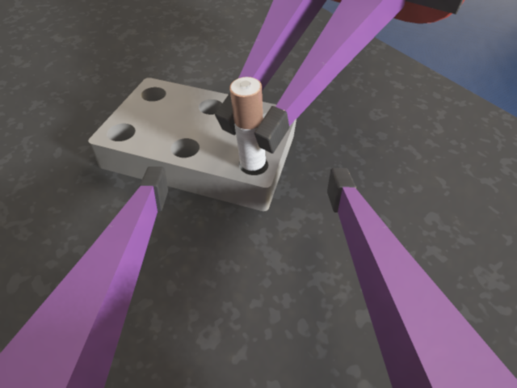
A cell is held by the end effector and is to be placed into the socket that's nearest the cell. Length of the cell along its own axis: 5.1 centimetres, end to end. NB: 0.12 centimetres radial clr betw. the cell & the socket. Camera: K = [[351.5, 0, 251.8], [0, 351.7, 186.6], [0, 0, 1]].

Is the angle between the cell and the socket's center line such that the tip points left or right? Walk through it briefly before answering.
Tip at (252, 161)
50 mm back along its center line: (245, 85)
If it were straight, that would be at (256, 82)
The difference has a component of 11.0 px left
At about 2.23 px/mm, that's 11.0 / 2.23 = 4.9 mm
Its back end leans asin(4.9 / 50) = 6° that way, so its tip points right
Answer: right

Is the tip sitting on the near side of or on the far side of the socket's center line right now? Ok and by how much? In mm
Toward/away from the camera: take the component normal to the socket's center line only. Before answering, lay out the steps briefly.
Tip at (252, 161), socket at (253, 164)
Gap along the axis ≈ 1.9 mm
Pushed straight in, it lands at (252, 163)
Its miss has a component of 1.0 px to the far side
Scale that way ≈ 1.27 px/mm
Offset = 1.0 / 1.27 = 0.8 mm
Answer: far side, 0.8 mm

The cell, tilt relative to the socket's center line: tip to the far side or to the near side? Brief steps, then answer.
If it were straight, the cell would be seen about 45° from end-on
It's seen about 42° from end-on
Its back end leans 45 - 42 = 3° to the near side, so its tip points to the far side
Answer: far side
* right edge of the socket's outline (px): (268, 165)
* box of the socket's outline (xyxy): [238, 154, 268, 175]
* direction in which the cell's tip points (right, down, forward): [0.06, 0.61, 0.79]
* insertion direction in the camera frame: [-0.04, 0.65, 0.76]
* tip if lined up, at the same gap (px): (253, 162)
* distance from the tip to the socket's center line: 1.0 mm
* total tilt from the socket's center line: 6°
